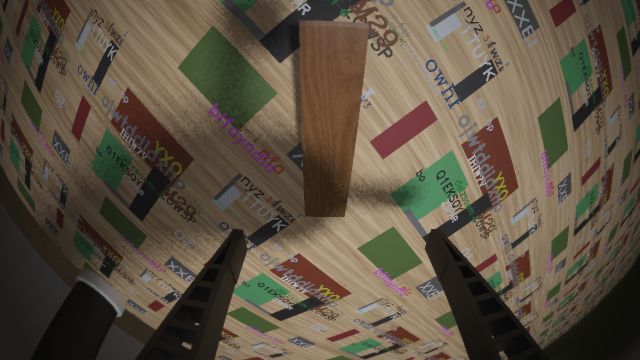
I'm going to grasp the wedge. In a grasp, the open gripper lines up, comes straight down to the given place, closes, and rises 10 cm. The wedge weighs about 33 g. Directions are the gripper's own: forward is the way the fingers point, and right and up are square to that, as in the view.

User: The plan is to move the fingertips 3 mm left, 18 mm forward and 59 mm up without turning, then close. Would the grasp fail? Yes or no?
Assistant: No

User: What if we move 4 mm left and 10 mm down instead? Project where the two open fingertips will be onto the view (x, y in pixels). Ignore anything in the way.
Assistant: (241, 253) and (416, 253)

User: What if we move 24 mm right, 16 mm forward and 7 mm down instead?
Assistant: (294, 232) and (449, 228)

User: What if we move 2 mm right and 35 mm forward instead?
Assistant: (262, 202) and (412, 203)

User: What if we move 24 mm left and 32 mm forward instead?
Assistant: (222, 204) and (375, 206)

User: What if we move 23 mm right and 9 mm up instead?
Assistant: (287, 227) and (467, 223)

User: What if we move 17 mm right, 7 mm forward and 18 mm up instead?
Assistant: (277, 204) and (458, 203)
